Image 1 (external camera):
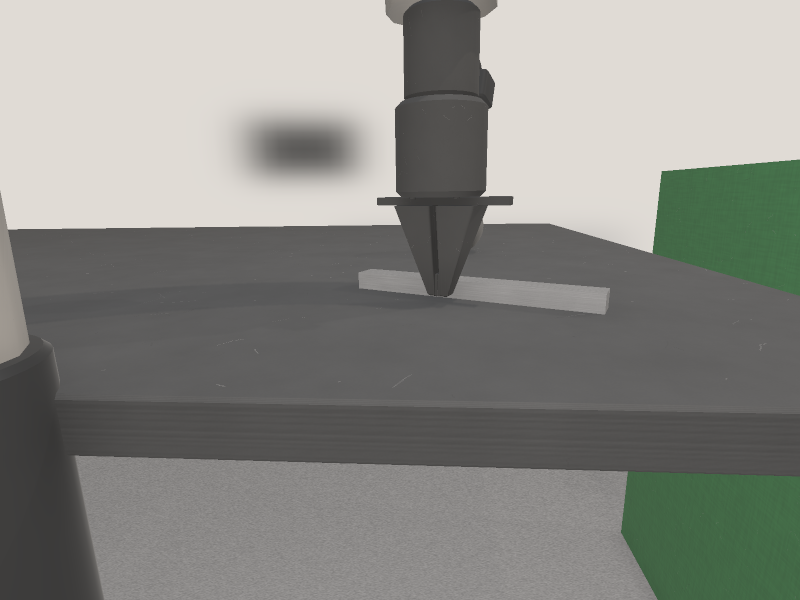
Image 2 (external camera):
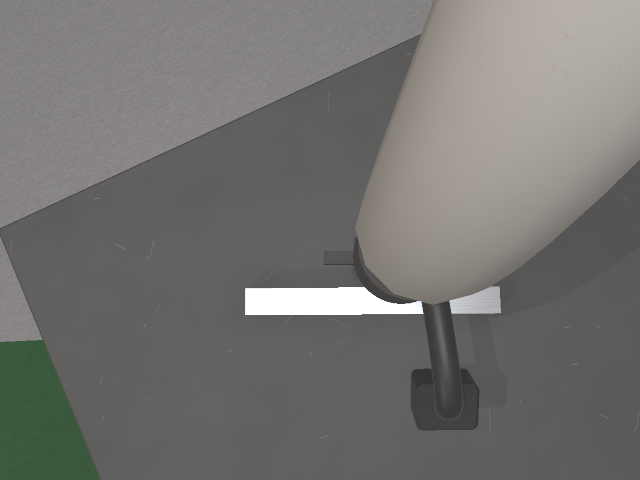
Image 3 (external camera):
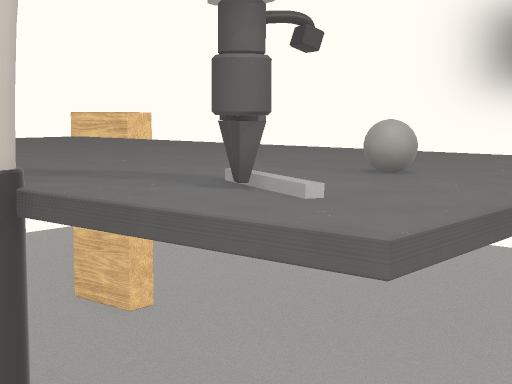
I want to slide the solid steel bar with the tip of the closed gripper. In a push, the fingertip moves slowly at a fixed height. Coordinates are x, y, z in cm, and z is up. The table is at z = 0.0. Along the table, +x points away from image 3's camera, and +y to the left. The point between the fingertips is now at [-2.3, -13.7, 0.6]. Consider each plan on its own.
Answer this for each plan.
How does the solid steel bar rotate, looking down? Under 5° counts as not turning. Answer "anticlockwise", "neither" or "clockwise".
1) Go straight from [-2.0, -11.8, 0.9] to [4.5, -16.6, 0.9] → clockwise
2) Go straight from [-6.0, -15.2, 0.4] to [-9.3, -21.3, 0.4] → anticlockwise
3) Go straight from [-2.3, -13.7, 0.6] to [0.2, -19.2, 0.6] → clockwise
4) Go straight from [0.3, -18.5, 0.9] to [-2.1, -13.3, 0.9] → anticlockwise
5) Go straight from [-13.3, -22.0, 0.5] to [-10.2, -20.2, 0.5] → neither
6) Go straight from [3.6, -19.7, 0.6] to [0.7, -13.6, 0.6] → anticlockwise
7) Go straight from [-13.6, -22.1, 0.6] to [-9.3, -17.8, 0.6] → clockwise
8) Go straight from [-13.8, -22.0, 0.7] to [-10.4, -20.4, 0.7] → neither
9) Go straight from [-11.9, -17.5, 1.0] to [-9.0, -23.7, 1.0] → anticlockwise
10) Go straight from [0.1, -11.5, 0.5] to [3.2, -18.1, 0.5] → clockwise
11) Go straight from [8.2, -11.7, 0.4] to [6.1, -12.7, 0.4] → neither
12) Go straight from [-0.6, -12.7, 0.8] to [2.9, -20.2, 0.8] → clockwise
